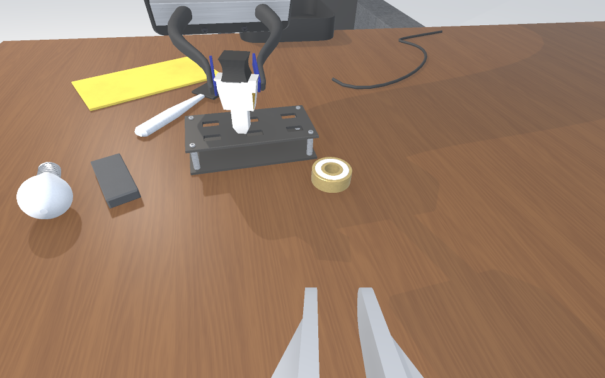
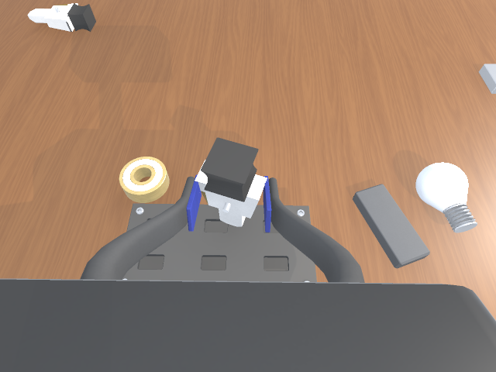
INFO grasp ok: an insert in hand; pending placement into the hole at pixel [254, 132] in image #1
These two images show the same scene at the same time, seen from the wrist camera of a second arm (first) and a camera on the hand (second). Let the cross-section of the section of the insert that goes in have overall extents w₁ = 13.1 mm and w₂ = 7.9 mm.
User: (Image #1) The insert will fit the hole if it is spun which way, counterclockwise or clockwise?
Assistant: counterclockwise
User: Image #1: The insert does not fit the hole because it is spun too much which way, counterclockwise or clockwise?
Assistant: clockwise
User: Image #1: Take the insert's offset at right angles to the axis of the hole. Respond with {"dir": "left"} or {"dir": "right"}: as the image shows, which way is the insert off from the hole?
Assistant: {"dir": "left"}
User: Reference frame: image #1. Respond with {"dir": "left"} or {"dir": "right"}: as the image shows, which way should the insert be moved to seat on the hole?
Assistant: {"dir": "right"}
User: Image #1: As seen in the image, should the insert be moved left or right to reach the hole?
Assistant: Right
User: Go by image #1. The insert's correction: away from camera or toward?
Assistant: Away from the camera.
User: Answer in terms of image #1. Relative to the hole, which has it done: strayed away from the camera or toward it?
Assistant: toward
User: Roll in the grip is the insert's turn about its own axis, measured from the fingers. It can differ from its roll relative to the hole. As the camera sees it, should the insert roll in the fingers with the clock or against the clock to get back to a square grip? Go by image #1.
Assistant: against the clock
